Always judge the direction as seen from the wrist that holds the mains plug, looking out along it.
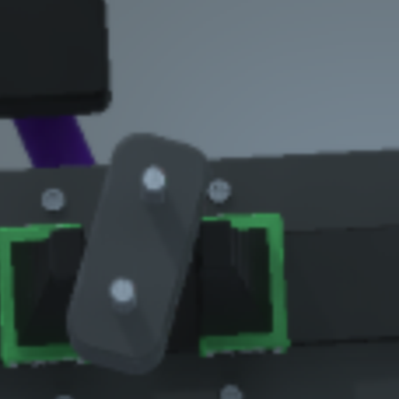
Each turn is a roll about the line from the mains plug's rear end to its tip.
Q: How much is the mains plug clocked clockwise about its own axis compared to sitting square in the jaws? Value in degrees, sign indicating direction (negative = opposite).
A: -19
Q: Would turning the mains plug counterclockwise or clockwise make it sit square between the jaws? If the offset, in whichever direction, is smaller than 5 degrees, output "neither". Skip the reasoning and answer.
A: Clockwise
